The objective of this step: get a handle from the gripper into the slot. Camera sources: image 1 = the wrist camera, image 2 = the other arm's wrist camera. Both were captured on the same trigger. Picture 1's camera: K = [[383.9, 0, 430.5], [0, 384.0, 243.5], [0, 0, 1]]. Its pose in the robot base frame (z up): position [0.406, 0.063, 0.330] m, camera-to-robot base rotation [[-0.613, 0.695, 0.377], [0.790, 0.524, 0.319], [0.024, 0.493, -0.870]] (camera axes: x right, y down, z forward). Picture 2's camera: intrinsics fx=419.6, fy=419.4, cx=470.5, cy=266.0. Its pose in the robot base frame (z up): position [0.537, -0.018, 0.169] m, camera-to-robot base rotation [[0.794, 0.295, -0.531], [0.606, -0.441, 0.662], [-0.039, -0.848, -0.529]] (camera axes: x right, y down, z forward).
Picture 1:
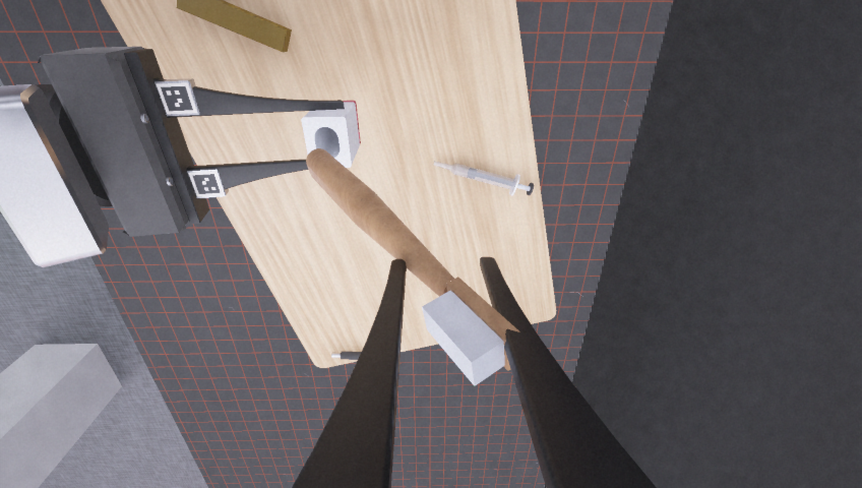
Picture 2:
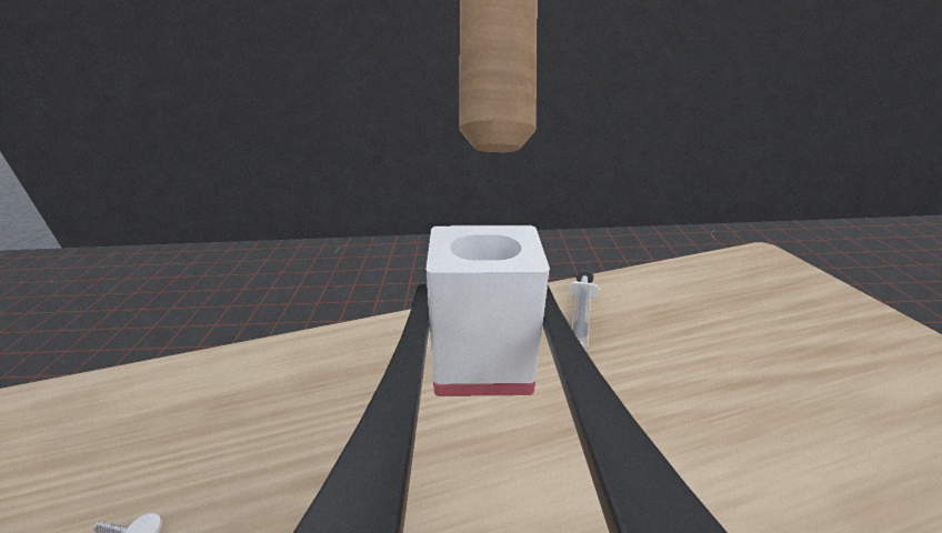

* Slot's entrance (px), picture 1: (327,143)
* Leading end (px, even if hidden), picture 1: (317,162)
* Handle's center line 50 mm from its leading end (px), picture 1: (356,199)
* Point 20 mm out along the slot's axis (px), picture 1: (319,155)
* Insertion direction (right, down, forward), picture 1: [-0.03, -0.53, 0.85]
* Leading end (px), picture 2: (497,148)
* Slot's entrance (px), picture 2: (485,246)
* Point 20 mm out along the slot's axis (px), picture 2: (487,169)
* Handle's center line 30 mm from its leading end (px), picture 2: (498,9)
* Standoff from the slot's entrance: 24.9 mm
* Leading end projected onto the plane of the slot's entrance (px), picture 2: (493,247)
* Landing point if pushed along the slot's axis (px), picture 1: (327,146)

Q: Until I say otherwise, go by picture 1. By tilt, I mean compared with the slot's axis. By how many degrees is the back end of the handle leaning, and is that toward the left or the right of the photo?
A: 30°, toward the right.

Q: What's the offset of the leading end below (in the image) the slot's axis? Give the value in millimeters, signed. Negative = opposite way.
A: 2.0

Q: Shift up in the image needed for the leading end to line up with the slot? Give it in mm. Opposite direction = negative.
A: 2.0

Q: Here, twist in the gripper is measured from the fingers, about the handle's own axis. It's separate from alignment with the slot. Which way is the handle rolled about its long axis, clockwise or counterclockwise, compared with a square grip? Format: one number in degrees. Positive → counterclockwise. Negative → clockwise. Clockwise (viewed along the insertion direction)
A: 9

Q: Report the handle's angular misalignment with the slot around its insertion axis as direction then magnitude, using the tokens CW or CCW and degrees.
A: CCW 9

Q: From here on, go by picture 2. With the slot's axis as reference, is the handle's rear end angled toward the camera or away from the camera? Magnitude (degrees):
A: Away, 30 degrees

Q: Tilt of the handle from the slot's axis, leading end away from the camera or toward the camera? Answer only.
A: Toward
